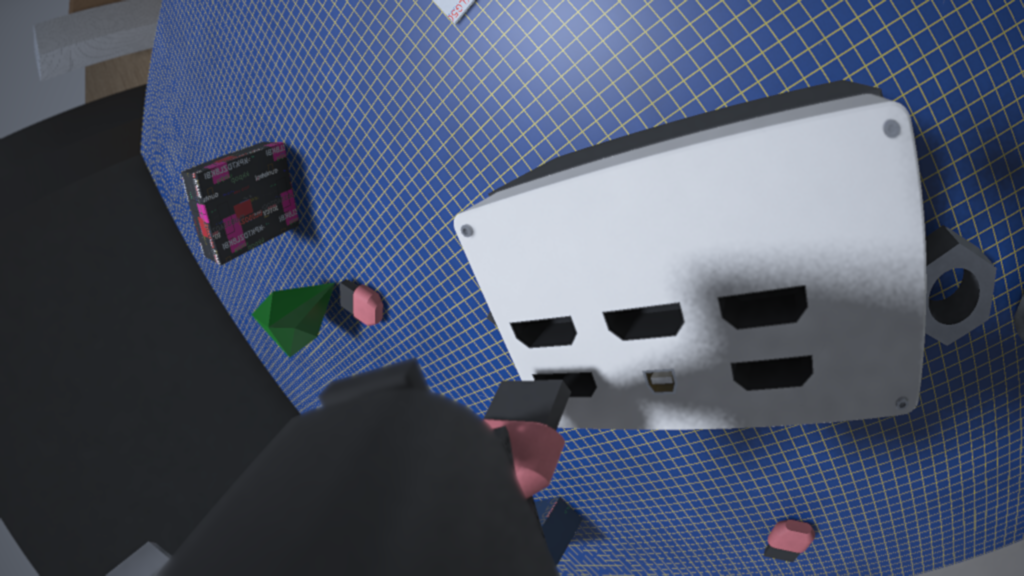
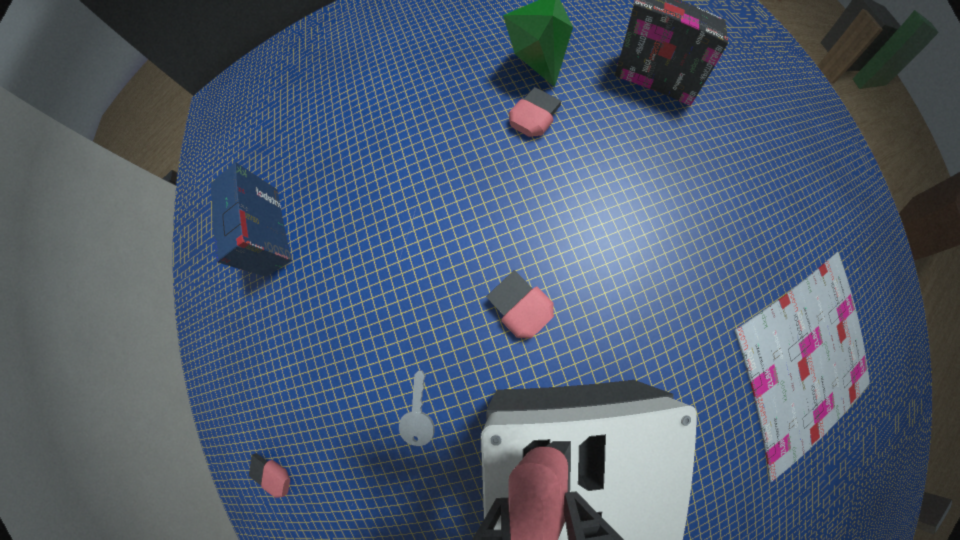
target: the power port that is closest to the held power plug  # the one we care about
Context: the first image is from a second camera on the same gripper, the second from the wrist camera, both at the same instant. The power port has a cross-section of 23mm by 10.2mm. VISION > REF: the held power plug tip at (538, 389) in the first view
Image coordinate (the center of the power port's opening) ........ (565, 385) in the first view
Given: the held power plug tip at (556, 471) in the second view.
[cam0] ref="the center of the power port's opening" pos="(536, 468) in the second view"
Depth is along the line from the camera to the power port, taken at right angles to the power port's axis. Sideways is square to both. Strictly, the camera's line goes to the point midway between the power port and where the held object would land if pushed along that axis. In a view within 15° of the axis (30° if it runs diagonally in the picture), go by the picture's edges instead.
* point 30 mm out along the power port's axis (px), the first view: (522, 448)
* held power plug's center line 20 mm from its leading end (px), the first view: (514, 444)
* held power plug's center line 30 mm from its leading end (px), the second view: (532, 513)
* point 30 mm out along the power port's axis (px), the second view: (540, 506)
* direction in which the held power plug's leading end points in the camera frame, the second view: [0.40, 0.18, 0.90]
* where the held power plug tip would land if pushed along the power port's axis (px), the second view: (553, 461)
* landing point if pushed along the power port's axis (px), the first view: (552, 370)
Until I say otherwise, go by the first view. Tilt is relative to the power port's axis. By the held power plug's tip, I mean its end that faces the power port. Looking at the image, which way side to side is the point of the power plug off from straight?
Left
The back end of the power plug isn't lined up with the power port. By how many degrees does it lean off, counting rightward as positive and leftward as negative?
+11.6°
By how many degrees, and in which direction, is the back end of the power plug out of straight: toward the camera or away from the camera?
11.6°, away from the camera
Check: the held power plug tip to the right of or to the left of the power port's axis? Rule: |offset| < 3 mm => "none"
left
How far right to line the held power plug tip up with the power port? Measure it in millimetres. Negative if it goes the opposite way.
+6.3
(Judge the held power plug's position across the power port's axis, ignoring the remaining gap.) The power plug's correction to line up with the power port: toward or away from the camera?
Away
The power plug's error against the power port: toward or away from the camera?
Toward
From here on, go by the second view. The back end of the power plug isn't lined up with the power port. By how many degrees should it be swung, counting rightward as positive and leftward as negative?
+16.2°
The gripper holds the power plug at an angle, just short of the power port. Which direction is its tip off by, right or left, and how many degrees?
Right, 16.2 degrees
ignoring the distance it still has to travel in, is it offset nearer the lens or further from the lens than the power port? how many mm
nearer the lens, 1.7 mm
